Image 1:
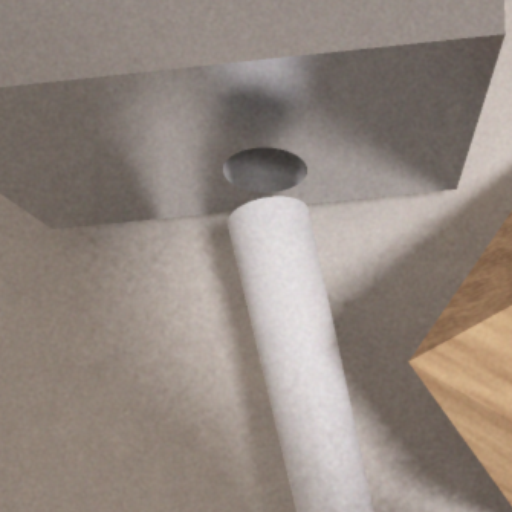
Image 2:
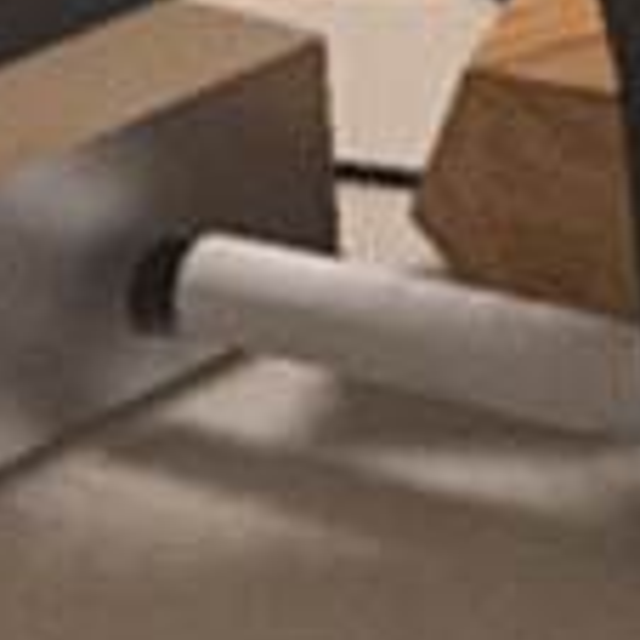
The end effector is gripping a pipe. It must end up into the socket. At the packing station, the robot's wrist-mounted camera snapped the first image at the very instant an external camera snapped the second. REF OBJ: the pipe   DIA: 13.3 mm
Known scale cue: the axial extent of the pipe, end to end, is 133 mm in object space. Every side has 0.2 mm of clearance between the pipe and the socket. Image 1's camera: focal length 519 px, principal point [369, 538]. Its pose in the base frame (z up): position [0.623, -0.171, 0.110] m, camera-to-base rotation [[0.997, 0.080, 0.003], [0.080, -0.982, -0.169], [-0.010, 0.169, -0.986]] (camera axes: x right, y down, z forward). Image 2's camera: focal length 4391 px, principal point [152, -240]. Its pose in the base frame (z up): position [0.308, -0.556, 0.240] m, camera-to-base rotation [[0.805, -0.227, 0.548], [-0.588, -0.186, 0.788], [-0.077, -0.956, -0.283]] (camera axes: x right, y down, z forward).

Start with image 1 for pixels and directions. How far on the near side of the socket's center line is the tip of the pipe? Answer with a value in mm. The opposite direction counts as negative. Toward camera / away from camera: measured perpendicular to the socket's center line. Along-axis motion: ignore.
+2
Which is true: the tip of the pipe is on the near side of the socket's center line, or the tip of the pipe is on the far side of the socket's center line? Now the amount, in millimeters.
Near side, 2 mm
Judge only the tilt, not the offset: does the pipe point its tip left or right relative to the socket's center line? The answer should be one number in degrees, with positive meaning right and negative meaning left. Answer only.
-7
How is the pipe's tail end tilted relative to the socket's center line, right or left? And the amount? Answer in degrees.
Right, 7°
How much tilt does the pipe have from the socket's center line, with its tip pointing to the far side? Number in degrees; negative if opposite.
+2
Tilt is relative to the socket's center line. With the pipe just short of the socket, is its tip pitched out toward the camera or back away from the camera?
Back away from the camera
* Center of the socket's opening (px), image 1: [265, 171]
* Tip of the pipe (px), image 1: [268, 218]
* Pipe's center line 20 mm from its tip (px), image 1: [297, 345]
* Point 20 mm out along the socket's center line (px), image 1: [279, 301]
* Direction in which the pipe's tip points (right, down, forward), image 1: [-0.21, -0.97, -0.15]
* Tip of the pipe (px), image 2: [208, 288]
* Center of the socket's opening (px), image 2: [164, 289]
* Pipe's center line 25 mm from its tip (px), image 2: [371, 324]
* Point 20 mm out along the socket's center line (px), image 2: [279, 326]
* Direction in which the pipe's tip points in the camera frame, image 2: [-0.79, -0.10, 0.60]
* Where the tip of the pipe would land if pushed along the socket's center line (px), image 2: [163, 273]
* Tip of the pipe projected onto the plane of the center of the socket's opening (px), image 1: [262, 164]
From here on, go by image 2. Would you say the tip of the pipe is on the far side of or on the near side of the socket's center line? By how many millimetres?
Near side, 1 mm
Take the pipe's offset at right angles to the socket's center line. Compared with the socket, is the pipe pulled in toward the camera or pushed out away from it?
Pulled in
